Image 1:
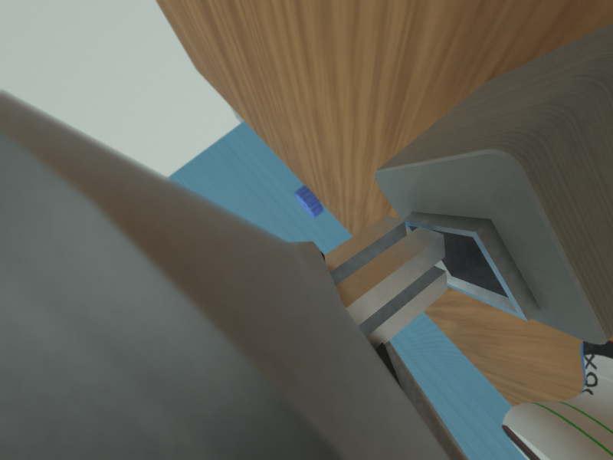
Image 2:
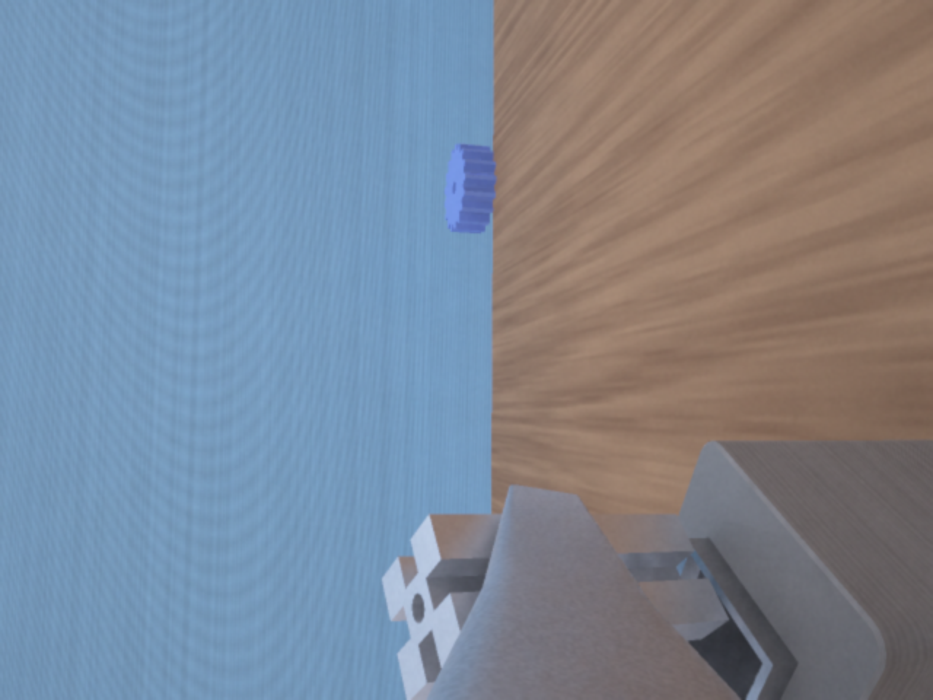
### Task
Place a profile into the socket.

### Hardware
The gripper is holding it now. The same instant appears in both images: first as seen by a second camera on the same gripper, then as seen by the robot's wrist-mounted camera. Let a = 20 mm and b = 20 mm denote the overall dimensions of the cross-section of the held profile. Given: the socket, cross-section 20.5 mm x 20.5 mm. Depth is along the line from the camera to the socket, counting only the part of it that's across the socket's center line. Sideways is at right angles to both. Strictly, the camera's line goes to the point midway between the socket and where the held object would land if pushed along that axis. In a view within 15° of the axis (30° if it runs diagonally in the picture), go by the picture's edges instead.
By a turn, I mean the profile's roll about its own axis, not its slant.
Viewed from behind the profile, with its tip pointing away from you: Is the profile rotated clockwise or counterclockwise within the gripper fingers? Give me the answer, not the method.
clockwise
